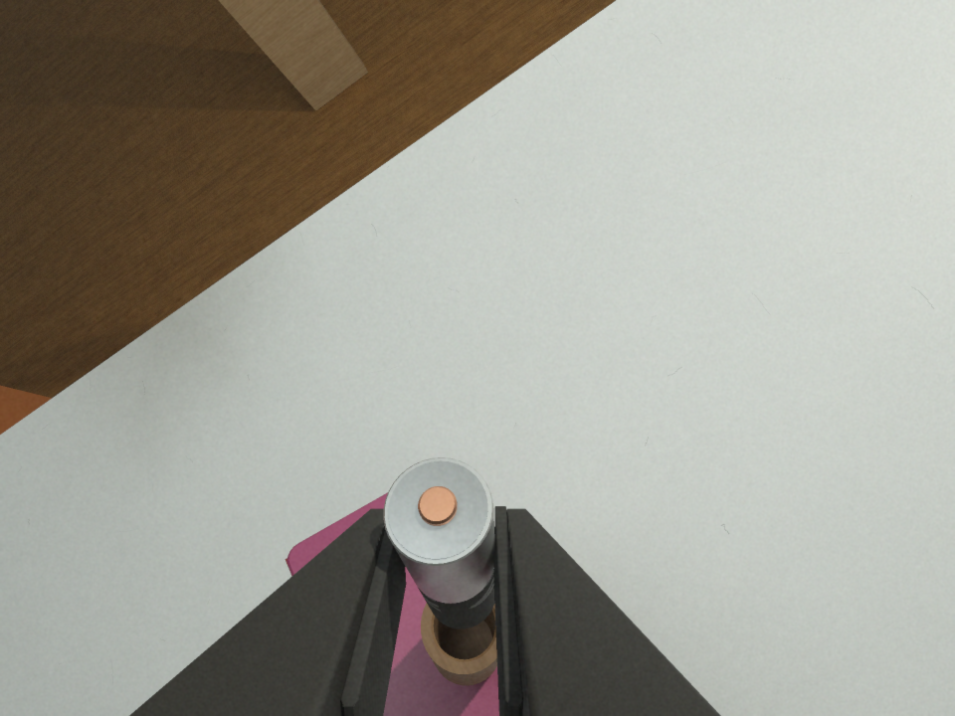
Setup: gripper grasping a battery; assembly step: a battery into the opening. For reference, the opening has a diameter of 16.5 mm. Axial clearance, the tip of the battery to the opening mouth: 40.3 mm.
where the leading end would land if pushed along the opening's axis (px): (465, 624)
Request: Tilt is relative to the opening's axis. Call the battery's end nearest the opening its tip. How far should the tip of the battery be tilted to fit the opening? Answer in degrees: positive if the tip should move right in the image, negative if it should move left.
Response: -2°
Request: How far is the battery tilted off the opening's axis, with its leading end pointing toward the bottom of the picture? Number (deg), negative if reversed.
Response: 0
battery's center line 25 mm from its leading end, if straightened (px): (458, 557)
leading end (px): (461, 590)
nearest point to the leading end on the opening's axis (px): (460, 590)
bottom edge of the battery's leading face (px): (461, 629)
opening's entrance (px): (464, 624)
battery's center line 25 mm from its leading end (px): (452, 558)
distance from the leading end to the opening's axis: 0.3 mm
